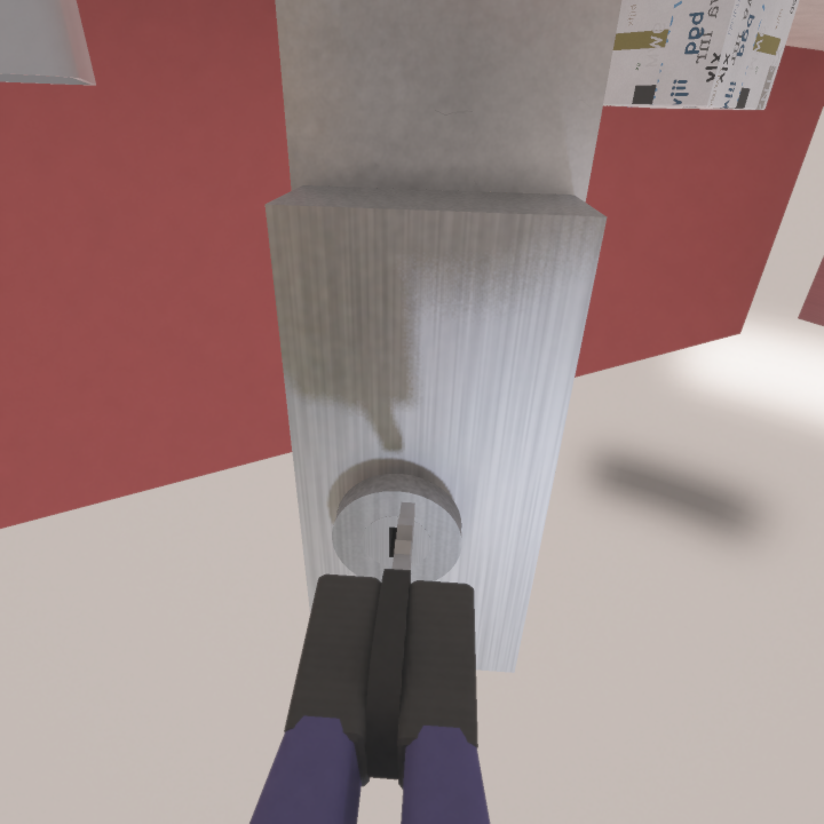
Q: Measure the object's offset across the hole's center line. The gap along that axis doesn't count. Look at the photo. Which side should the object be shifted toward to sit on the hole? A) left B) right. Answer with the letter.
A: A

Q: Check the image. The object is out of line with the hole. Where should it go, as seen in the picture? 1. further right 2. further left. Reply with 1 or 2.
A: 2

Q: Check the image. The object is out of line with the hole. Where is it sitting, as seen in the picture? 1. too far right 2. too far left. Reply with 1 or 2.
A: 1

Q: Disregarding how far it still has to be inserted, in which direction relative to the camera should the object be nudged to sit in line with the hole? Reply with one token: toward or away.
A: away

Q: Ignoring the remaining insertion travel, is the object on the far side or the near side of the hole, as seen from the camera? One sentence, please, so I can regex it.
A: It is on the near side.
